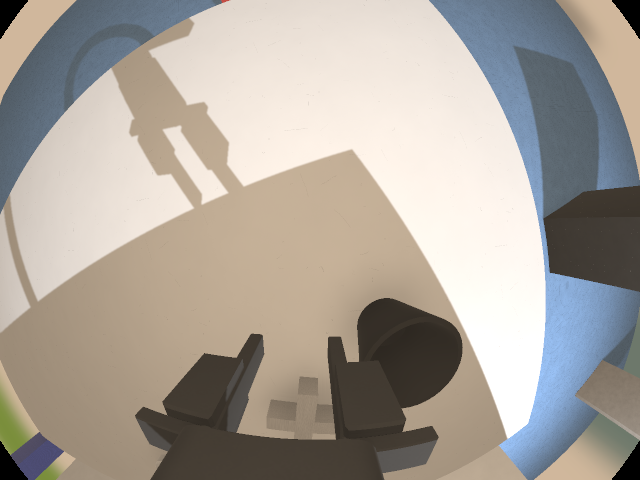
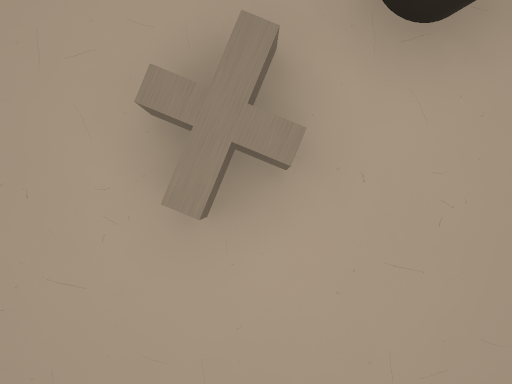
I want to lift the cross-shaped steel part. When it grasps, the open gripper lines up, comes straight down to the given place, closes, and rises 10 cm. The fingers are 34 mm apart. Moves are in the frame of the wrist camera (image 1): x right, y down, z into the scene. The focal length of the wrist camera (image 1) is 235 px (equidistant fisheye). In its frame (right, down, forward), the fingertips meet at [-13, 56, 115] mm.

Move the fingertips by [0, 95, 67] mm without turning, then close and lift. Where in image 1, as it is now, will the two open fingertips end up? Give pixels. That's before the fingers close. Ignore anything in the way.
[287, 401] and [324, 402]

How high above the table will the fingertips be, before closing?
15 mm

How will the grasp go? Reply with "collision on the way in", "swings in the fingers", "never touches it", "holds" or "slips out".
holds

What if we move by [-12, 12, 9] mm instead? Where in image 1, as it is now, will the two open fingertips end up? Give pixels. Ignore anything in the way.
[249, 354] and [306, 357]

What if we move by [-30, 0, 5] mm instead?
[217, 336] and [273, 341]

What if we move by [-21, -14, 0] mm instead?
[224, 317] and [286, 322]
